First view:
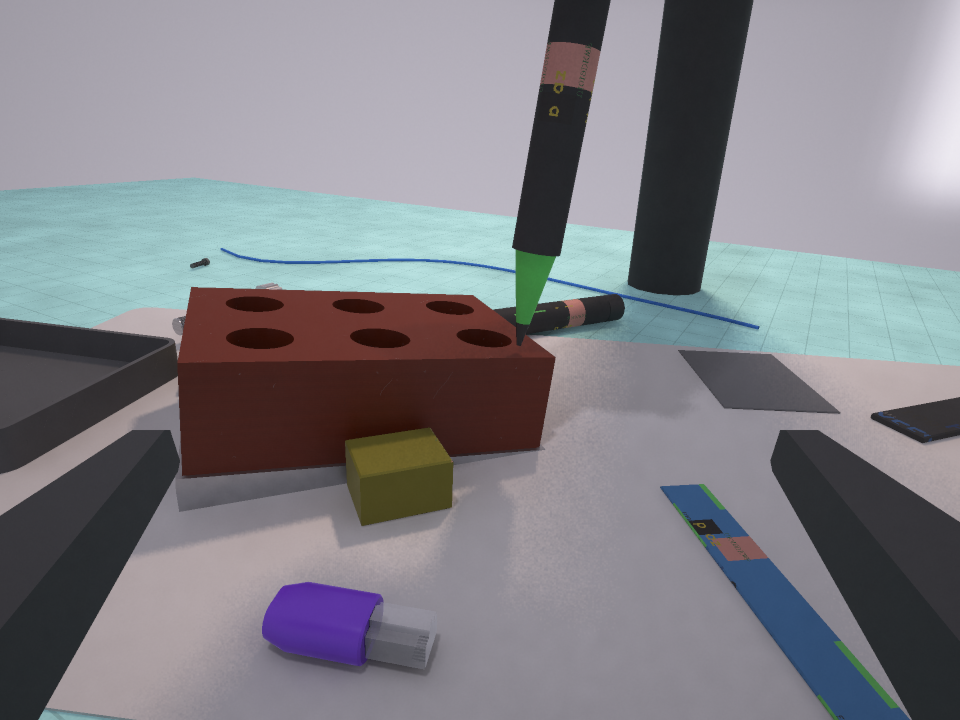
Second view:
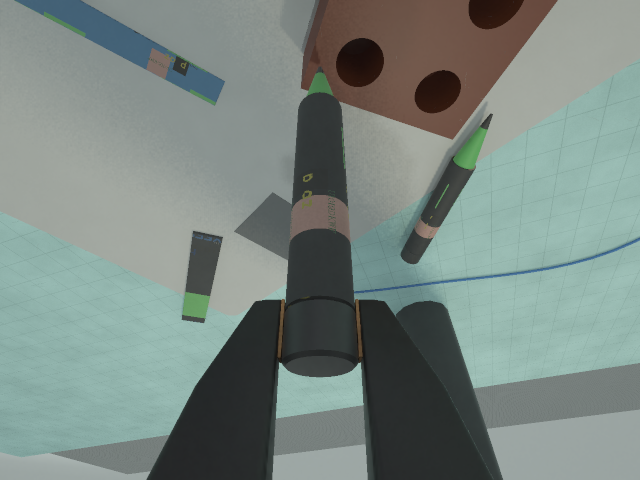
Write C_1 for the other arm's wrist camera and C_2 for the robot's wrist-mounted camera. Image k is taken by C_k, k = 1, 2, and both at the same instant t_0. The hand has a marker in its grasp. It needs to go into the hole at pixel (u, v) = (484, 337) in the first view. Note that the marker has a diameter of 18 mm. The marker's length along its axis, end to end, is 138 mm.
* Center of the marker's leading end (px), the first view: [518, 345]
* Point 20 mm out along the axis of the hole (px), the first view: [490, 290]
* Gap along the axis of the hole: 3.2 mm
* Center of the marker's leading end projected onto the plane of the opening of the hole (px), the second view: [320, 65]
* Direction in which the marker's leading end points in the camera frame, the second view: [0.00, -0.80, 0.60]

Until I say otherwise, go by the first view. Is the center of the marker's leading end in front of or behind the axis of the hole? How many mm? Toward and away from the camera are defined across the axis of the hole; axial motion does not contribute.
In front, 12.9 mm

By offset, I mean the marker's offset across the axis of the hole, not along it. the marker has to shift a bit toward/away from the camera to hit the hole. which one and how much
away, 12.9 mm
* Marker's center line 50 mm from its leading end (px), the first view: [542, 213]

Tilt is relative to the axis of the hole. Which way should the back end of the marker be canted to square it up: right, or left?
It should be canted left.

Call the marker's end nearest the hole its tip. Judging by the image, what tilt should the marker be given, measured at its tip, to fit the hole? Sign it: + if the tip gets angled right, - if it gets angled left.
2°

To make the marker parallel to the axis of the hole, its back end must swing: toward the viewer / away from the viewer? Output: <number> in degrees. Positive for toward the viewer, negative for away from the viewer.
+2

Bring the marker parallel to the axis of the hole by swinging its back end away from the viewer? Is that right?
No
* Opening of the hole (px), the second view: [359, 63]
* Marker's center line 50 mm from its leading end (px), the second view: [319, 133]
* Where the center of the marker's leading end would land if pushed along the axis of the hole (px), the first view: [517, 352]
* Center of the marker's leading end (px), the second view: [319, 68]
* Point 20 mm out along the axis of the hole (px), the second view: [363, 84]

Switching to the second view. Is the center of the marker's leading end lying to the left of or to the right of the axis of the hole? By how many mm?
Left, 18.9 mm

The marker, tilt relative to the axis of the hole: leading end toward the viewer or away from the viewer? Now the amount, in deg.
Toward, 2 degrees
